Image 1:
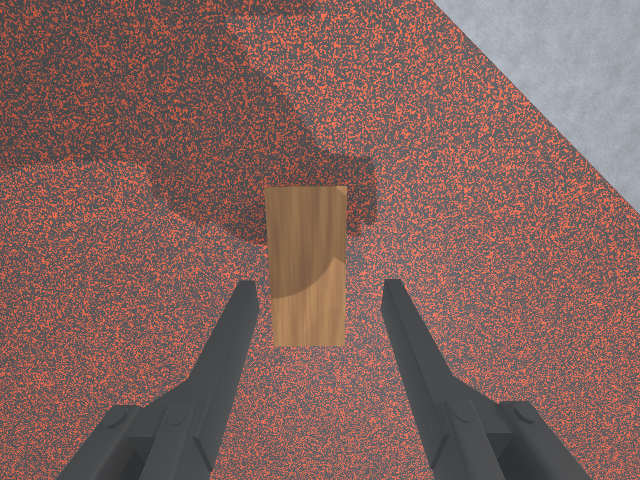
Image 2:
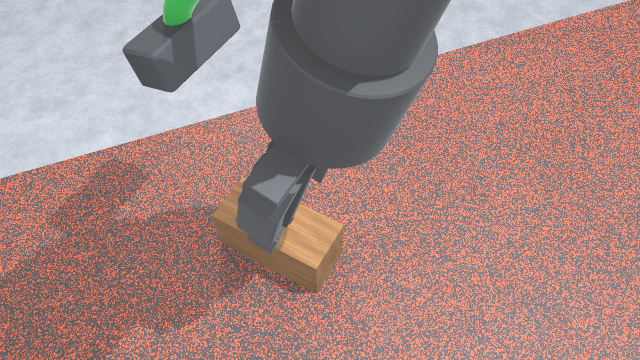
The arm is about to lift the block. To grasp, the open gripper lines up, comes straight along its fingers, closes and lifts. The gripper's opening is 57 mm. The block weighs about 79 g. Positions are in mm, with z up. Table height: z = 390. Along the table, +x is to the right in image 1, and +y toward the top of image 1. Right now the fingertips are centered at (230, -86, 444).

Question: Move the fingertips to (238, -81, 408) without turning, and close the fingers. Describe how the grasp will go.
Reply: A finger hits the block on the way in.

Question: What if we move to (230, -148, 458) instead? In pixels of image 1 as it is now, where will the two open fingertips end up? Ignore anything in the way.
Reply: (257, 436) and (382, 435)

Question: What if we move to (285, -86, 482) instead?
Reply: (403, 349) and (586, 347)

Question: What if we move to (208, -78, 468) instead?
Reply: (177, 304) and (337, 302)

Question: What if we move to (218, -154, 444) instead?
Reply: (241, 418) and (352, 417)

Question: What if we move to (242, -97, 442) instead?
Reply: (283, 316) and (404, 315)

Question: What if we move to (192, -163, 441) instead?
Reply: (195, 426) and (302, 425)

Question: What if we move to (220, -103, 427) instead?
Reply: (247, 312) and (353, 311)
